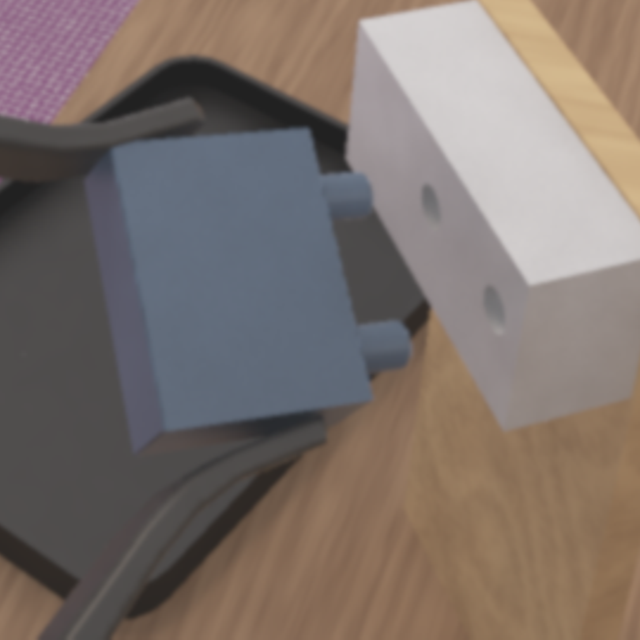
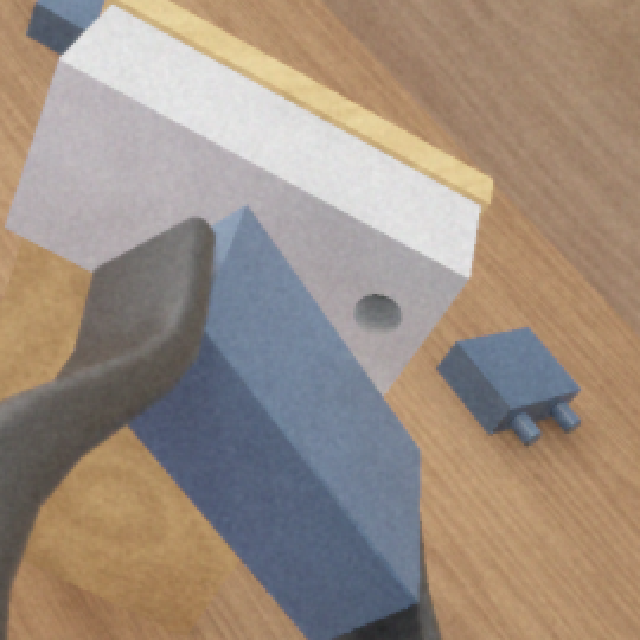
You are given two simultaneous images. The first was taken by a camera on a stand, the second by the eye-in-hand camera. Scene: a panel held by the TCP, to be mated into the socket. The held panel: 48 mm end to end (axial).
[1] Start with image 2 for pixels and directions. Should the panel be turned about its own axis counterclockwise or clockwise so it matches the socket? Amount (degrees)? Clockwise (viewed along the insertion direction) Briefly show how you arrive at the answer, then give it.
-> Across its leading end, its midline runs from (238, 235) to (359, 403)
Matched to the socket, that would run from (203, 274) to (396, 370)
So it's rolled about 29° clockwise
Answer: 29° counterclockwise
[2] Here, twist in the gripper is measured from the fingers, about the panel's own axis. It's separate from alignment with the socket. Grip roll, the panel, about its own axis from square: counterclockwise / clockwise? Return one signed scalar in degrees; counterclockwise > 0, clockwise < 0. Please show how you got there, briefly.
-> Across its leading end, its midline runs from (238, 235) to (359, 403)
Square in the fingers, that would run from (245, 232) to (353, 406)
So it's rolled about 4° counterclockwise
Answer: +4
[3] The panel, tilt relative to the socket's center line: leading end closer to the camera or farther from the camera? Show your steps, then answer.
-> If it were straight, the panel would be seen about 37° from end-on
It's seen about 27° from end-on
Its rear end leans 37 - 27 = 10° closer to the camera, so its leading end points farther from the camera
Answer: farther
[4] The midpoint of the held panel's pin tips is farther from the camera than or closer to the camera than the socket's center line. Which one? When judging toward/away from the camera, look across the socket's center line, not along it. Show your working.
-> Image 2: leading end at (301, 323), socket at (309, 279)
Image 1: leading end at (382, 268), socket at (461, 256)
Let g be the gap along the axis, d the offset away from image 2's camera, and s the offset to the right in image 2
s ≈ 1.3 mm
In image 2 it looks 7.0 mm out along the axis: 0.56 g + 0.83 d - 0.01 s = 7.0
In image 1 it looks 13.9 mm out along the axis: 0.93 g + 0.23 d - 0.29 s = 13.9
Solving: g = 15.9 mm, d = -2.3 mm
Answer: closer
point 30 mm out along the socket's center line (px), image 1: (304, 292)
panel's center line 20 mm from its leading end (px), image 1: (278, 280)
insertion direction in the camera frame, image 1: [0.93, -0.15, 0.32]
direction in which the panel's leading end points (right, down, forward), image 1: [0.90, -0.02, 0.43]
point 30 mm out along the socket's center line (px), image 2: (271, 384)
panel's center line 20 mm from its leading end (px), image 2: (287, 385)
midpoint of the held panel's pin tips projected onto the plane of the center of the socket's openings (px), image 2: (319, 271)
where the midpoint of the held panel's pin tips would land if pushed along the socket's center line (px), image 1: (465, 249)
